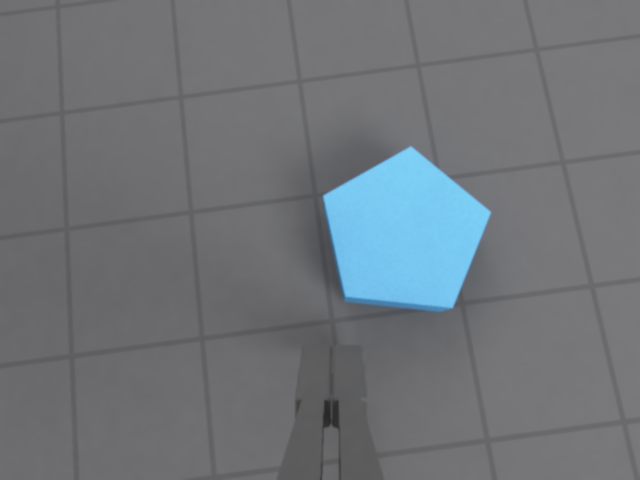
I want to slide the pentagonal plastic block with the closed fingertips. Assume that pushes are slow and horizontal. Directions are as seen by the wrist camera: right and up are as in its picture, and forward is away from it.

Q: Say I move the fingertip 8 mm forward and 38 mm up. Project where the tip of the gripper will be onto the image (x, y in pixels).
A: (332, 223)

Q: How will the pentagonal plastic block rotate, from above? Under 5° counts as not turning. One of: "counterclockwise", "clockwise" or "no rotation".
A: clockwise
